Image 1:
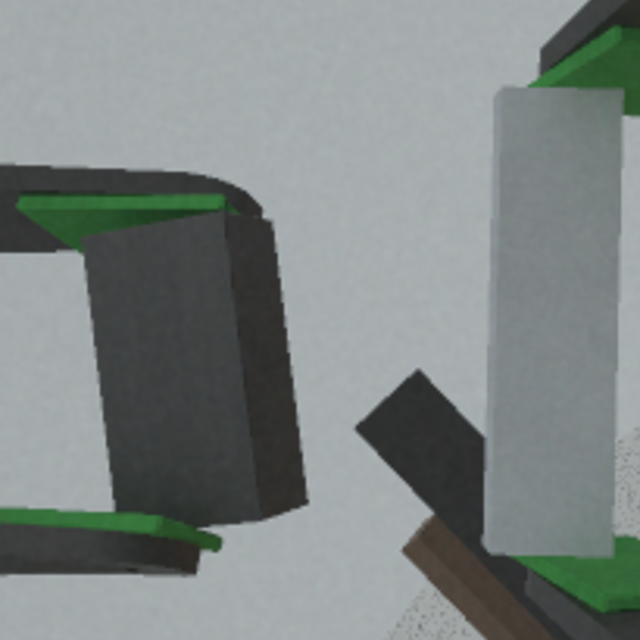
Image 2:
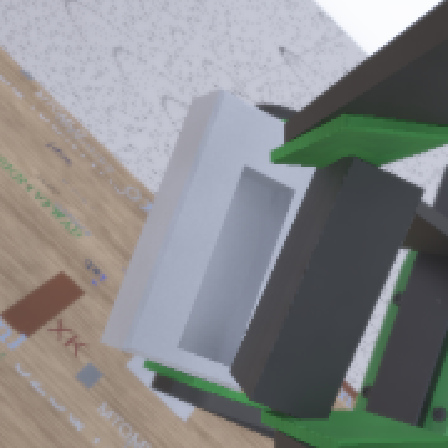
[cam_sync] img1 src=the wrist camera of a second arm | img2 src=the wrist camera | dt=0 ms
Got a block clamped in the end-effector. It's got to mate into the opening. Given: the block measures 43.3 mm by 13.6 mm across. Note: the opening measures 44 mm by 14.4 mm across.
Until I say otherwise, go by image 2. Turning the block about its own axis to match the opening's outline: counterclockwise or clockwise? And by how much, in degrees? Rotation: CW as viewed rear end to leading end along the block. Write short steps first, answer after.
Across its leading end, its midline runs from (261, 384) to (349, 176)
Matched to the opening, that would run from (262, 384) to (348, 176)
So it's rolled about 0°
Answer: 0°

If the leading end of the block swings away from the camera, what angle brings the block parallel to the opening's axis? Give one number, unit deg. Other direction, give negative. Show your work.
If it were straight, the block would be seen about 31° from end-on
It's seen about 15° from end-on
Its rear end leans 31 - 15 = 16° toward the camera, so its leading end points away from the camera
Answer: -16

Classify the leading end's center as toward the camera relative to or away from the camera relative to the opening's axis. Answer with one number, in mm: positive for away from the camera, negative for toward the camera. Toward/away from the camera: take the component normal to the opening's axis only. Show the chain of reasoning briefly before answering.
Image 2: leading end at (305, 280), opening at (238, 266)
Image 1: leading end at (268, 363), opening at (491, 353)
Let g be the gap along the axis, d the offset away from image 2's camera, and s the offset downward in image 2
s ≈ 2.0 mm
In image 2 it looks 13.0 mm out along the axis: 0.44 g + 0.9 d - 0.01 s = 13.0
In image 1 it looks 32.2 mm out along the axis: 1.0 g + 0.05 d + 0.02 s = 32.2
Solving: g = 32.2 mm, d = -1.3 mm
Answer: -1.3

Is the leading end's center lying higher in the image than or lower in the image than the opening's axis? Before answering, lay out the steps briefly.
Leading end at (305, 280), opening at (238, 266)
Gap along the axis ≈ 32.3 mm
Pushed straight in, it lands at (232, 274)
Its miss has a component of 8.6 px down in the image
Scale that way ≈ 4.41 px/mm
Offset = 8.6 / 4.41 = 2.0 mm
Answer: lower

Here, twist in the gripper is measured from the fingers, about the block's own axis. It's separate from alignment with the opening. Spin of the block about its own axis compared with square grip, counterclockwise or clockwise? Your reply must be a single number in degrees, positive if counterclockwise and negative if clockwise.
-20
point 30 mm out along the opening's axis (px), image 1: (283, 348)
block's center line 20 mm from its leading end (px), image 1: (148, 380)
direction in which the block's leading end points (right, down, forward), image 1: [0.96, -0.13, -0.24]
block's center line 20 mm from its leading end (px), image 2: (333, 291)
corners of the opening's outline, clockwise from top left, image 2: (244, 164), (295, 190), (232, 368), (177, 347)
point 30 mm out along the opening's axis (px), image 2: (305, 270)
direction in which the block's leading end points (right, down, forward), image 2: [-0.20, -0.08, 0.98]
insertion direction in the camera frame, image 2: [-0.47, -0.03, 0.88]
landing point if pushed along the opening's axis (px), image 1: (491, 368)
